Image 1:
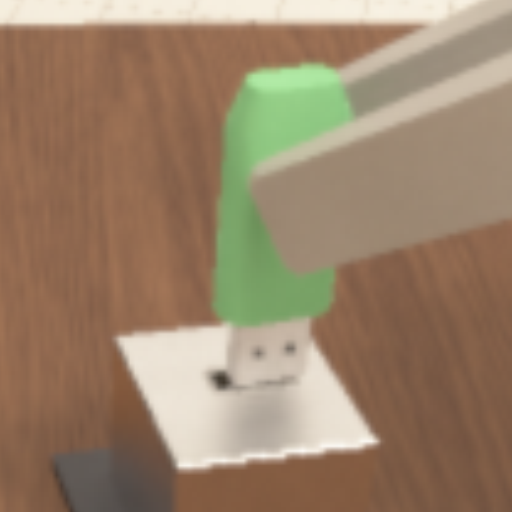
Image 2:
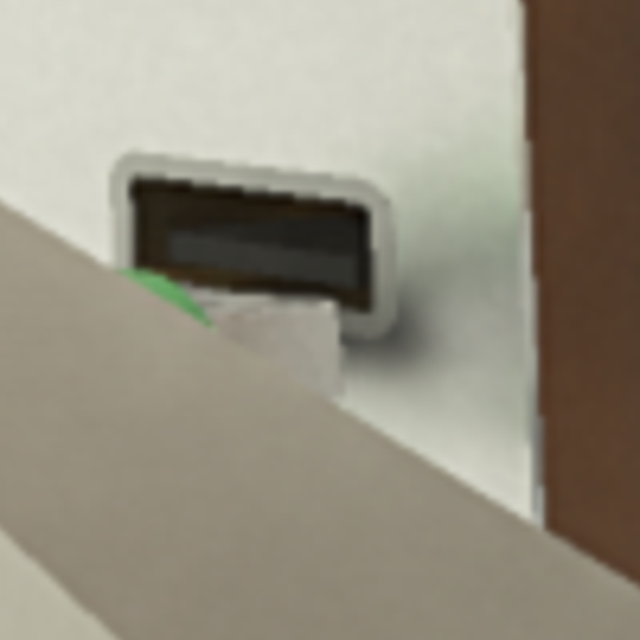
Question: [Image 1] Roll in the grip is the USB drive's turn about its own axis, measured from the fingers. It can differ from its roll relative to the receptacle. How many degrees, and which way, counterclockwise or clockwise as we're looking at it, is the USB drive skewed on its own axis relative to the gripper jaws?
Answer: 22 degrees counterclockwise
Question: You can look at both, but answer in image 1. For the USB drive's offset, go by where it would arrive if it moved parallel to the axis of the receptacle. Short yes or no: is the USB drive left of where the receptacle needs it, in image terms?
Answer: No
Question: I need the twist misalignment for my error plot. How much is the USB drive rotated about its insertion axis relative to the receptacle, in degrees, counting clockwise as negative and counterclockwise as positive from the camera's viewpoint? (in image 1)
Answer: 5°
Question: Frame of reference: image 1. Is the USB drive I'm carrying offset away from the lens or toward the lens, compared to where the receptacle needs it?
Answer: It's offset toward the lens.
